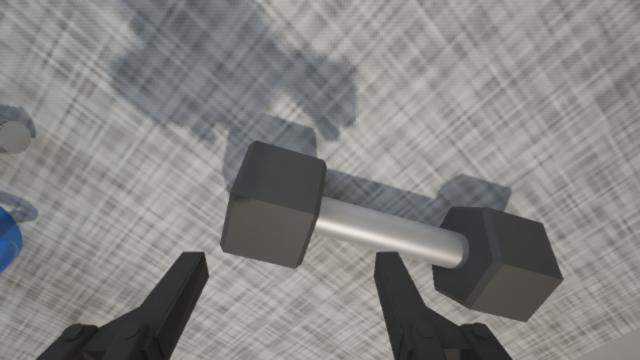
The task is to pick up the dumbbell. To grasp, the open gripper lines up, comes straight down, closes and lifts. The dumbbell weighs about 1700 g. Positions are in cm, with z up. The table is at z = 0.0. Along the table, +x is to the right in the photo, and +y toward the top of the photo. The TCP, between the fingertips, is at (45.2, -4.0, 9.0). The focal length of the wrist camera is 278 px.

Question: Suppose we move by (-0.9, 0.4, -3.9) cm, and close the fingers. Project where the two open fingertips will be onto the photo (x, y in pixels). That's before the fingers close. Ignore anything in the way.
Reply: (215, 206) and (344, 207)

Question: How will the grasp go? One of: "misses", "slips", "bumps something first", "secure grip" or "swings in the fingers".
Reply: slips

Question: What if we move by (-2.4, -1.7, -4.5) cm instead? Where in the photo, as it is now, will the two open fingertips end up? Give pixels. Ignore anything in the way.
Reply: (197, 233) and (315, 233)

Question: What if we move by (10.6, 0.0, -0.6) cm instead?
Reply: (465, 252) and (621, 252)

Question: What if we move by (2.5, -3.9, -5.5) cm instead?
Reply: (288, 251) and (392, 251)

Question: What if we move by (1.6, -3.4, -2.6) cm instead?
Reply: (264, 281) and (389, 281)
